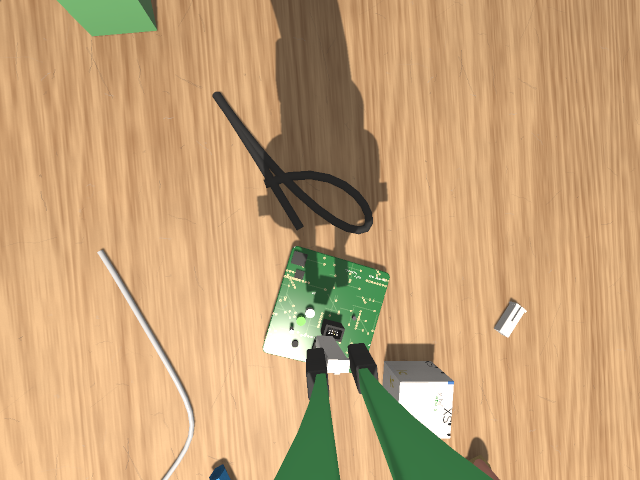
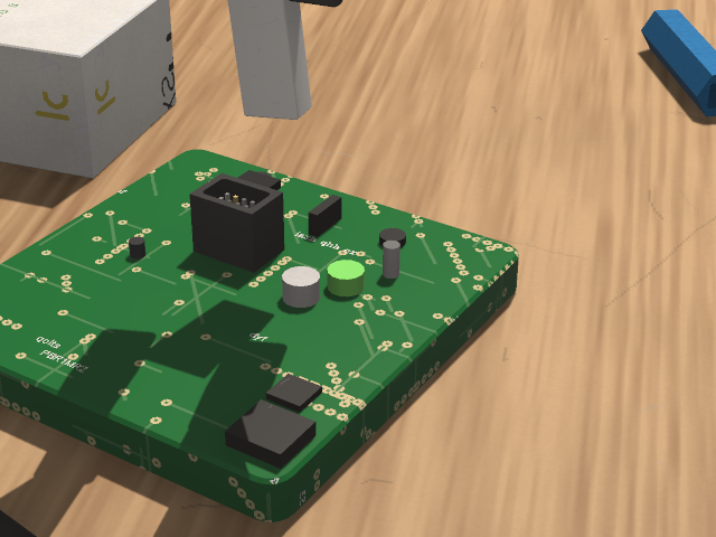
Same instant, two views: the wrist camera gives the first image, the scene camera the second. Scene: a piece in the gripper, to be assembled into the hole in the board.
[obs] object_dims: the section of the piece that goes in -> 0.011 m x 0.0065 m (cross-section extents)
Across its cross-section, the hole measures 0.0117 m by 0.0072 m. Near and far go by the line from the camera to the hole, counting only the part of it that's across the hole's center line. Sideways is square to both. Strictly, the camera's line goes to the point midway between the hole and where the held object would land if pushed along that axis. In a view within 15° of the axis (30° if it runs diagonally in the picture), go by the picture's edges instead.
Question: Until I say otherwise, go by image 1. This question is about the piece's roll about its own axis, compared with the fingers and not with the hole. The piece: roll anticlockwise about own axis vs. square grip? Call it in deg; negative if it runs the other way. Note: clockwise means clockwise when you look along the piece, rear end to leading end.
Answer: -14
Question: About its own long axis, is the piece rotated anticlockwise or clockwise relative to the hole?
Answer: Anticlockwise
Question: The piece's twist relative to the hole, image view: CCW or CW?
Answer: CCW
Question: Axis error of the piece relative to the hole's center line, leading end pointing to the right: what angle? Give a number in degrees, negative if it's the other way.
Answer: -5
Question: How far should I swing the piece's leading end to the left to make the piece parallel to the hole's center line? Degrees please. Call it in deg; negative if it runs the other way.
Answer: -5
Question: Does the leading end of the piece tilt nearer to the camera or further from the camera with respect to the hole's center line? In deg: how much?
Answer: 5° nearer
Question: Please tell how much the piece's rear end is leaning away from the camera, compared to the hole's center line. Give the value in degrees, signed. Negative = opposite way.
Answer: 5
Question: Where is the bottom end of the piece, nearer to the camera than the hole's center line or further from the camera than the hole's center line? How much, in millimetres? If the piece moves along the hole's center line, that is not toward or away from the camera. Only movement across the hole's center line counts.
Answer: 7.5 mm nearer
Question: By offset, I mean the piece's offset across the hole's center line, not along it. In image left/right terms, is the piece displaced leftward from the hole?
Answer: Yes
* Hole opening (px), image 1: (333, 333)
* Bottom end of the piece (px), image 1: (324, 340)
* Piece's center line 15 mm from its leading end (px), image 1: (330, 352)
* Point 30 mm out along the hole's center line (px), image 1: (342, 353)
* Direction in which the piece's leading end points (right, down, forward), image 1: [-0.24, -0.05, 0.97]
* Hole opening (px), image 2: (236, 193)
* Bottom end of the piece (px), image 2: (278, 111)
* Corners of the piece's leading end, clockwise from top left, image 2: (242, 116), (259, 103), (313, 107), (297, 120)
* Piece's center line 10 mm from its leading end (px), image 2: (271, 58)
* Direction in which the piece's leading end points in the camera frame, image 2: [0.10, 0.88, 0.46]
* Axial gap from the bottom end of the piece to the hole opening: 20.2 mm
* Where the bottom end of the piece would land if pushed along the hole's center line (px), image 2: (280, 210)
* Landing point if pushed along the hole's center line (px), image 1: (320, 328)
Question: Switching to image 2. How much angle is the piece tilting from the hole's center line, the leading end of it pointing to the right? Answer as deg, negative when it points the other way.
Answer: 6
